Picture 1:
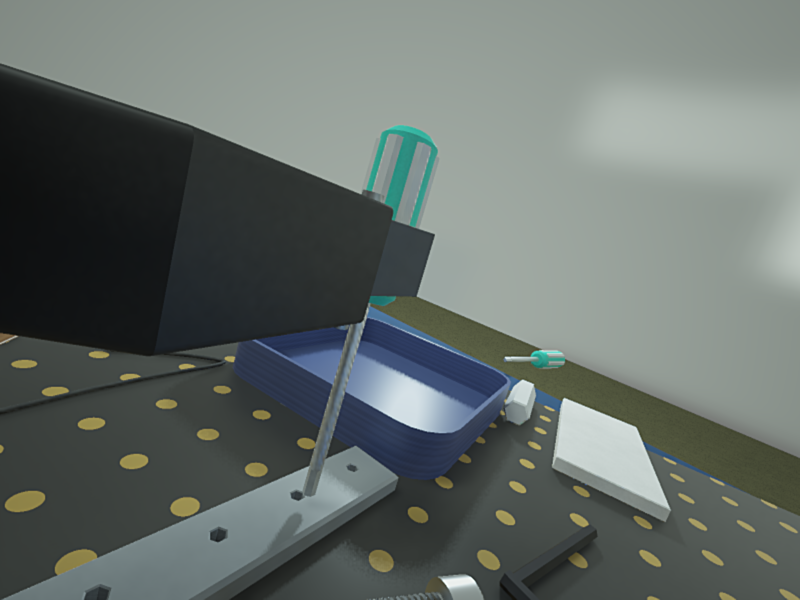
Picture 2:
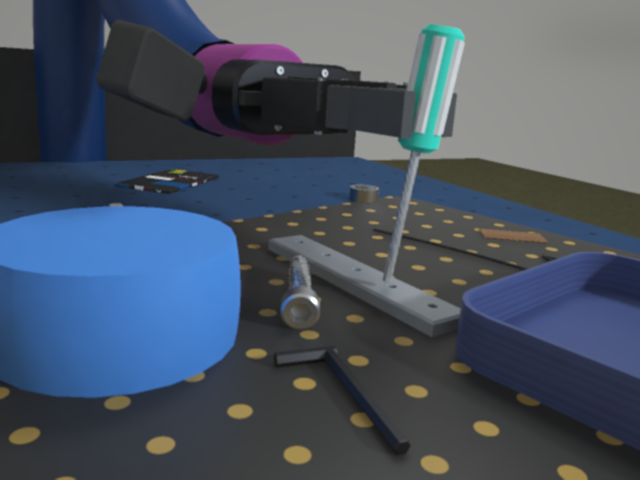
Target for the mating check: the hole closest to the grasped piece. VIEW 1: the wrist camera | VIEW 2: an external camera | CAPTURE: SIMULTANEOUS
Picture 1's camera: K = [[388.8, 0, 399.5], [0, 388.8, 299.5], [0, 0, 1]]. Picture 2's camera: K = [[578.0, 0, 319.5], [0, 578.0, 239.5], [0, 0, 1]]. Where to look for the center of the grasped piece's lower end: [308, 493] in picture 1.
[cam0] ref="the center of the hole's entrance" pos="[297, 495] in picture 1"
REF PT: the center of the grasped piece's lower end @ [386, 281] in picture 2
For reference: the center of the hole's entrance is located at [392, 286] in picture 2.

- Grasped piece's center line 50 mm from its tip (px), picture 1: [346, 361]
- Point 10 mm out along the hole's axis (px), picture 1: [303, 471]
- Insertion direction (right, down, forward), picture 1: [-0.28, 0.95, 0.16]
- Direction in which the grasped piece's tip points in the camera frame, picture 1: [-0.28, 0.96, 0.04]
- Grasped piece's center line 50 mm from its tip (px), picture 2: [406, 193]
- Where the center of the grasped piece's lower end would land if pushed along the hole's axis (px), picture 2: [385, 287]
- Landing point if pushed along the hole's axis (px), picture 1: [306, 502]

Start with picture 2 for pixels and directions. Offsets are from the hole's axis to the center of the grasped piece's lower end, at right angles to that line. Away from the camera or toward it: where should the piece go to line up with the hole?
Away from it

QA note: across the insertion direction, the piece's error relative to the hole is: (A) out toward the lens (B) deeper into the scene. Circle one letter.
A

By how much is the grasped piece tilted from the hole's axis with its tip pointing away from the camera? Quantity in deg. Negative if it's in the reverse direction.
+1.3

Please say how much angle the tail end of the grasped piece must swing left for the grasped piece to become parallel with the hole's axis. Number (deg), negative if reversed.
+6.6

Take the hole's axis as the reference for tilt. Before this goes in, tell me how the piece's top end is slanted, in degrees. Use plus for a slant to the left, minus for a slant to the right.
-6.6°

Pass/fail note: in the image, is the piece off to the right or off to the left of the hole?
Off to the left

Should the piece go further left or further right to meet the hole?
right
